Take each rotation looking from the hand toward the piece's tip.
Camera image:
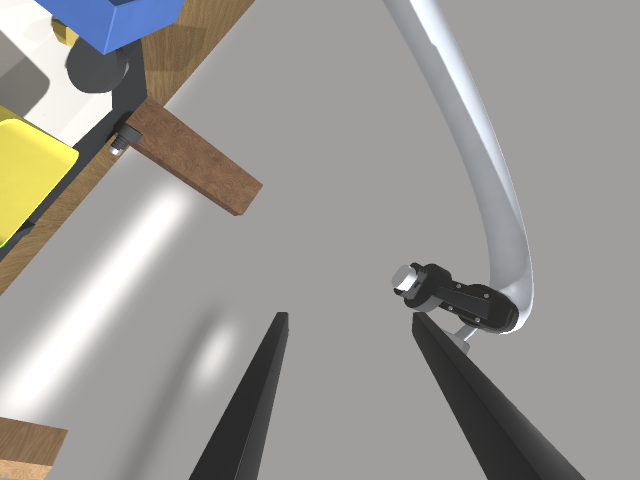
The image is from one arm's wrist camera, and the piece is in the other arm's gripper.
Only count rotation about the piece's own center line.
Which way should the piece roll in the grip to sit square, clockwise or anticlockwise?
Clockwise
